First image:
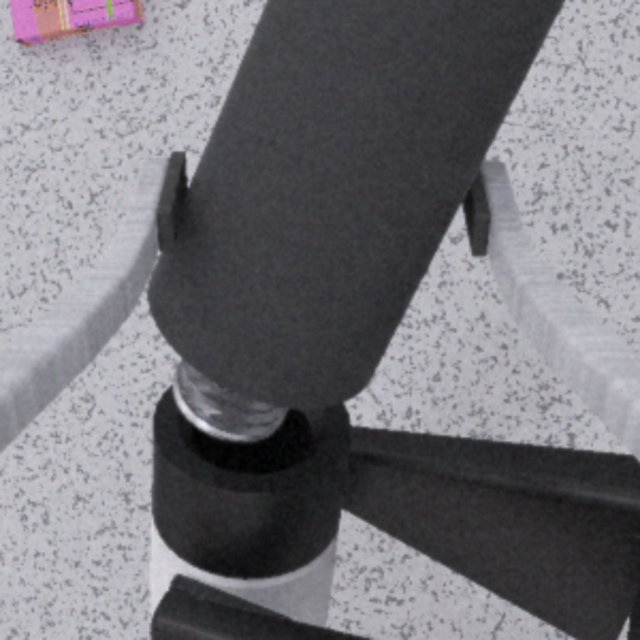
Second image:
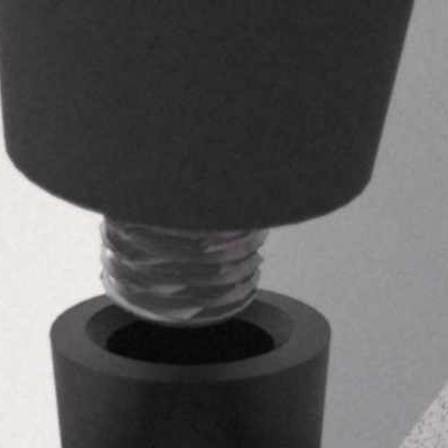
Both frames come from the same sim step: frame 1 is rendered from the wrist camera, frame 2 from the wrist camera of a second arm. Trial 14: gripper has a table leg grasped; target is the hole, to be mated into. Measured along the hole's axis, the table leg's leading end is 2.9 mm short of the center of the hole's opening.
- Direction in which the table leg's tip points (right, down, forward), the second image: [-0.07, 0.73, 0.68]
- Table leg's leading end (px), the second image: x=179, y=283
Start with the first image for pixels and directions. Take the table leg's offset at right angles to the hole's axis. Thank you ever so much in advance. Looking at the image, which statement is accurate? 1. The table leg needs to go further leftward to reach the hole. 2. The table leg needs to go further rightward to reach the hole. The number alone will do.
2
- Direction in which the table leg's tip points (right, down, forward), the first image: [-0.37, 0.80, 0.48]
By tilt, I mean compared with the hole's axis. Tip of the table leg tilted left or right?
Left
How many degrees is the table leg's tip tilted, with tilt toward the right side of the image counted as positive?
-17°
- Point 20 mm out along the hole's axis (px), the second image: x=188, y=99
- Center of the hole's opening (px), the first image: x=252, y=421
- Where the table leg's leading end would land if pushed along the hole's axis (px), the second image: x=180, y=311
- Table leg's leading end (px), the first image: x=226, y=402
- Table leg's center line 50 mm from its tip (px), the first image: x=372, y=88
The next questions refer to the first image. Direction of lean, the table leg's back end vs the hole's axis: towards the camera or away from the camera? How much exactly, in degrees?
Towards, 1°
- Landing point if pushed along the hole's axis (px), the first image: x=225, y=418
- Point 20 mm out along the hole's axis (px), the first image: x=261, y=300
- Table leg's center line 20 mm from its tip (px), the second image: x=196, y=73
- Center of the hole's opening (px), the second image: x=190, y=323
